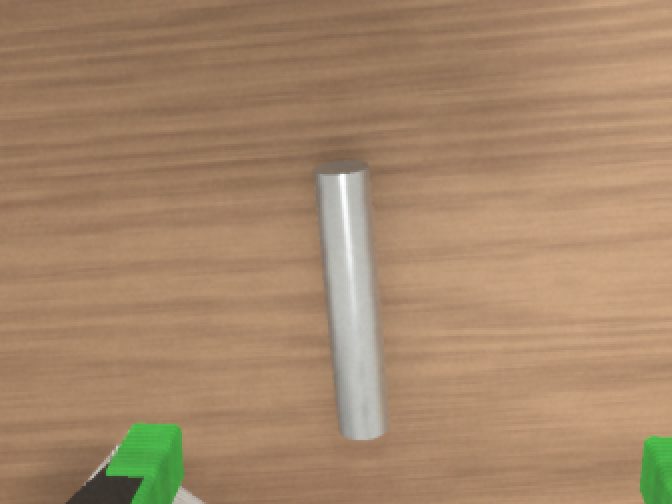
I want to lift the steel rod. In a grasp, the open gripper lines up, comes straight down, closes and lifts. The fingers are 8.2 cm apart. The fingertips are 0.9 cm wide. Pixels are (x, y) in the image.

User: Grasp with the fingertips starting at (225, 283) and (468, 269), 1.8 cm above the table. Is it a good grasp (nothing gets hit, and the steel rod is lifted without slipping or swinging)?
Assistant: No
